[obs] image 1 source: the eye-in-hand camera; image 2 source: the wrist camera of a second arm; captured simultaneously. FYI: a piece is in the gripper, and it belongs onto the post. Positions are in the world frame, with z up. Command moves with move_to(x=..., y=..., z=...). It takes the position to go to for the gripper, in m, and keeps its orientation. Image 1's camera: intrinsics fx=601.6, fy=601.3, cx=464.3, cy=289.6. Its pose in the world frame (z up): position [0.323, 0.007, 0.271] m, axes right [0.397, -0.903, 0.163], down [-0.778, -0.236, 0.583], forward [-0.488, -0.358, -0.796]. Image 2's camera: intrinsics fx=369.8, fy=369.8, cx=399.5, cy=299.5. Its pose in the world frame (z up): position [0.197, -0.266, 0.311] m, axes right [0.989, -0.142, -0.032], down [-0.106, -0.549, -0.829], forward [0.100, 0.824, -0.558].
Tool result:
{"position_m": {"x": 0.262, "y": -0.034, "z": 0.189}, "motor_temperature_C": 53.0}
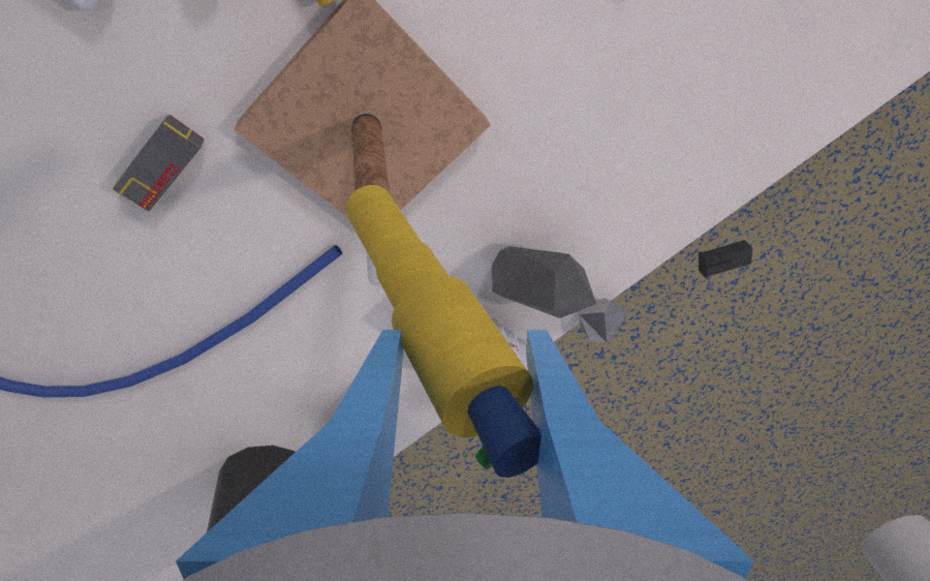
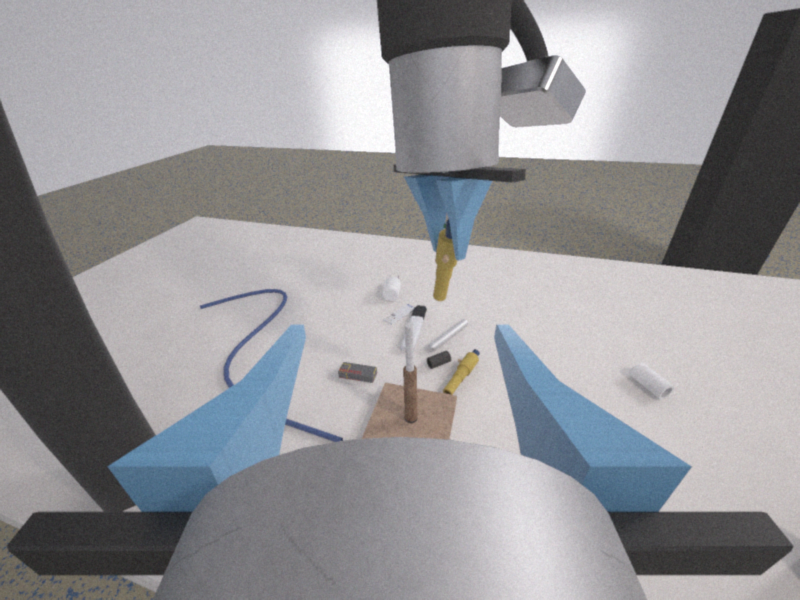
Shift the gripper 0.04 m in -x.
move_to(x=0.222, y=-0.034, z=0.189)
